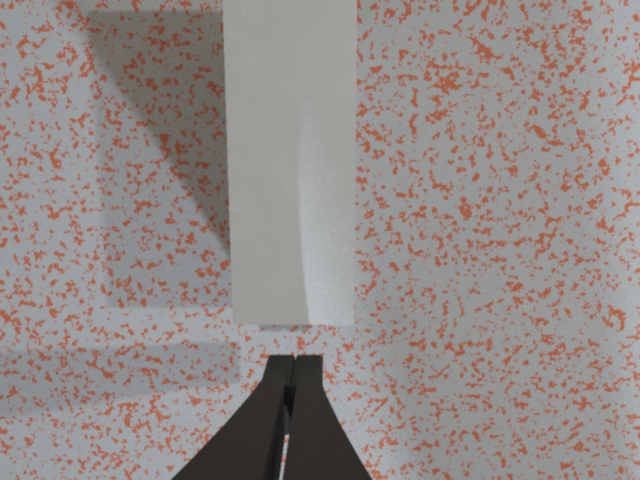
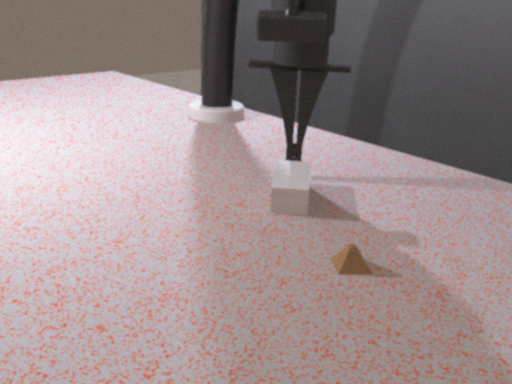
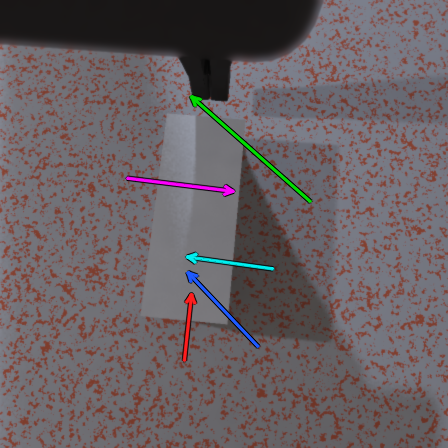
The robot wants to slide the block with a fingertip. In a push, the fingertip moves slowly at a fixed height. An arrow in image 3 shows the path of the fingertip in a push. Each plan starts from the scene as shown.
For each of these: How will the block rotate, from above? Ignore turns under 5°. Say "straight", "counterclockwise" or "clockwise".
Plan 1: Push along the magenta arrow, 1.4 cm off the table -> clockwise
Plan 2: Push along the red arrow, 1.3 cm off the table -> straight
